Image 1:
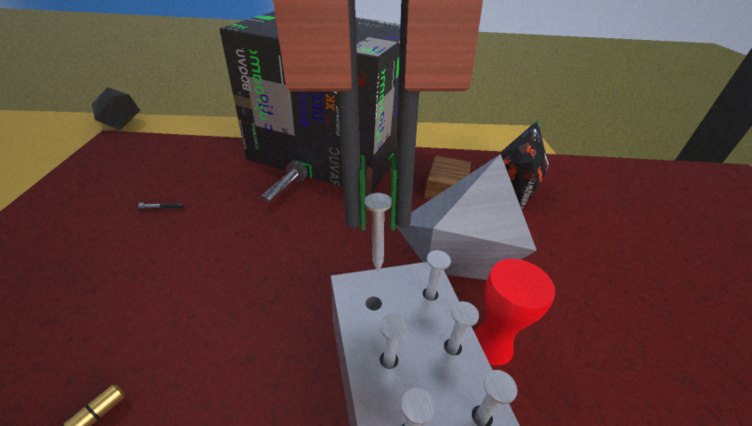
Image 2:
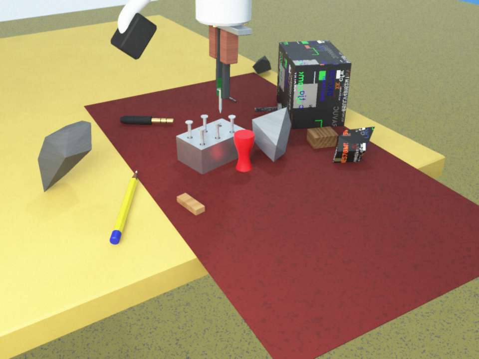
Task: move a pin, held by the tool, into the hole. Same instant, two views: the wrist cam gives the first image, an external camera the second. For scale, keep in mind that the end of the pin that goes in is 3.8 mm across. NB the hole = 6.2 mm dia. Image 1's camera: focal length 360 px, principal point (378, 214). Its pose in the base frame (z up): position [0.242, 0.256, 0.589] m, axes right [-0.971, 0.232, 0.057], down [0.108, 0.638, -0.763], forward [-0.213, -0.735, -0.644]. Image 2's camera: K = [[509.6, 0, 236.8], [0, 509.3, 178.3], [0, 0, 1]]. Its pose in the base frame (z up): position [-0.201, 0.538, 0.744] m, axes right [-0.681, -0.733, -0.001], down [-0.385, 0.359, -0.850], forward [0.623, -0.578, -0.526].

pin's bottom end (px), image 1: (378, 271)
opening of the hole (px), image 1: (373, 303)
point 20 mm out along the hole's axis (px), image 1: (376, 267)
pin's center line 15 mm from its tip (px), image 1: (378, 238)
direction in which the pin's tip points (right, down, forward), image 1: [0.00, 0.80, 0.60]
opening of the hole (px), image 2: (219, 125)
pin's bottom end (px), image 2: (220, 113)
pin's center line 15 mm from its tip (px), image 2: (220, 101)
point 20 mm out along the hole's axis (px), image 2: (219, 110)
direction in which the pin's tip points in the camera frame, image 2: [-0.02, 0.89, 0.46]
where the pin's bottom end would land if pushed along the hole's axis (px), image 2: (220, 125)
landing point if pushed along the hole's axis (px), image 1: (375, 300)
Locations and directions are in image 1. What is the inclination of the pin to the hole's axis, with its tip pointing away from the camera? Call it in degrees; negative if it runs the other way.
-3
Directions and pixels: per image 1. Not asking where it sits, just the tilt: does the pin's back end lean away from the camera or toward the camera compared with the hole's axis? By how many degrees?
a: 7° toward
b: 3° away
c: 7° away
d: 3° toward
b
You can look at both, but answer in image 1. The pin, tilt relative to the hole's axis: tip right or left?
right
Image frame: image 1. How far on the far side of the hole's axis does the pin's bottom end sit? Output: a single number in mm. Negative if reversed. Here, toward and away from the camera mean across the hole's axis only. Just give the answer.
1.3
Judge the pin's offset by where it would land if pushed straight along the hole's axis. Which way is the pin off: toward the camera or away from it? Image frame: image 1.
Away from the camera, 1.3 mm.
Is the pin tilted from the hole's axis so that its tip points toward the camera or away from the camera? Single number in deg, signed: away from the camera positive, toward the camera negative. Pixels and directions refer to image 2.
-4
